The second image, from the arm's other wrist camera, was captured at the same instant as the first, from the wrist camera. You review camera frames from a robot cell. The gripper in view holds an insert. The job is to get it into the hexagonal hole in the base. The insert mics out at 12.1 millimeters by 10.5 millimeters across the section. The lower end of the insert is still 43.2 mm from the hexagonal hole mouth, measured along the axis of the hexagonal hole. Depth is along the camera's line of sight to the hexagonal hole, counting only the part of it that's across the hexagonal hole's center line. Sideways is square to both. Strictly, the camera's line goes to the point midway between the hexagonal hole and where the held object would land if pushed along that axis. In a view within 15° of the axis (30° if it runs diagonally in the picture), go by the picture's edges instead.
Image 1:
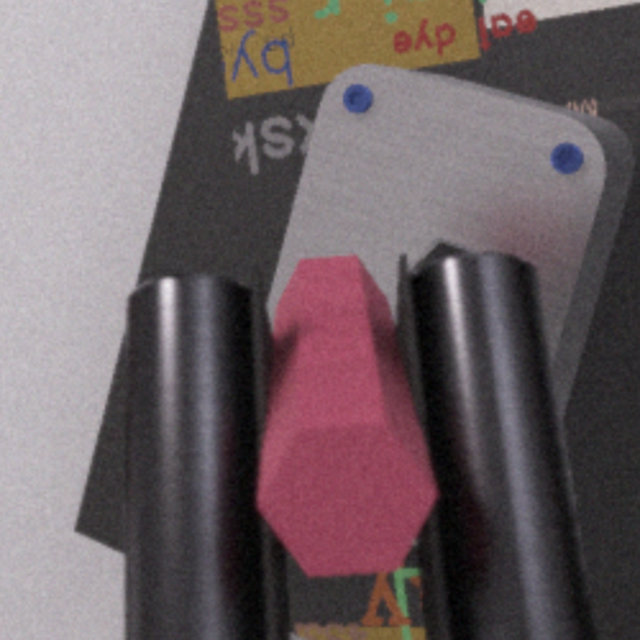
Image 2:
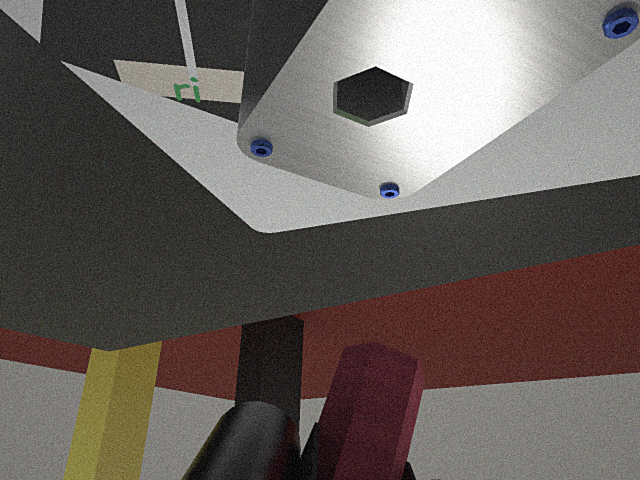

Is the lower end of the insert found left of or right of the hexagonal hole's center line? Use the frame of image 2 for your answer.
Right
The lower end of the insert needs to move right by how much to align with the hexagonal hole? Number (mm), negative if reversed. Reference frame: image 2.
-1
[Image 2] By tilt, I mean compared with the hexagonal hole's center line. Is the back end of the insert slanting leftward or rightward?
It slants leftward.
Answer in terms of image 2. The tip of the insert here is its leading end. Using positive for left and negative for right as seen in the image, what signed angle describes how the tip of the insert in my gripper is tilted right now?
-16°
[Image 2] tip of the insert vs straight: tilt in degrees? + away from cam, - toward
+15°
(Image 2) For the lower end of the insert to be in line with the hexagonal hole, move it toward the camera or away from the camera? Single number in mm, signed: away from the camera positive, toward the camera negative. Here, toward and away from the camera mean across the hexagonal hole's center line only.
-4
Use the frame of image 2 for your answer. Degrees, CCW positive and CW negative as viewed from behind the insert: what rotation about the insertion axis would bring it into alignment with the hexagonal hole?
-19°
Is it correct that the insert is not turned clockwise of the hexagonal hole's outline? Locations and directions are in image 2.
Yes
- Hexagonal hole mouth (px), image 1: (450, 289)
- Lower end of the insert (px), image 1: (331, 304)
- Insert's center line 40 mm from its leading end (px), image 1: (343, 453)
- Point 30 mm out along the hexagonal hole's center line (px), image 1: (388, 321)
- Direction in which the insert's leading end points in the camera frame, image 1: [0.02, -0.12, 0.99]
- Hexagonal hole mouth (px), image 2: (371, 98)
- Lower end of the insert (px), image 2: (384, 364)
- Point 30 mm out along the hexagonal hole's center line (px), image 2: (374, 264)
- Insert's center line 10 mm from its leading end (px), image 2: (364, 434)
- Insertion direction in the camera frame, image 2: [0.03, -0.90, 0.43]
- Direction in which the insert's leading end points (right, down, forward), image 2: [0.33, -0.74, 0.58]
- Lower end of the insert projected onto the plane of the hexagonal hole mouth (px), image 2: (378, 114)
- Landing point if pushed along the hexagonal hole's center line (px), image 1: (433, 263)
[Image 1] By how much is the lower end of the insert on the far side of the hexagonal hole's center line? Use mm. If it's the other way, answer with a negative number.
1
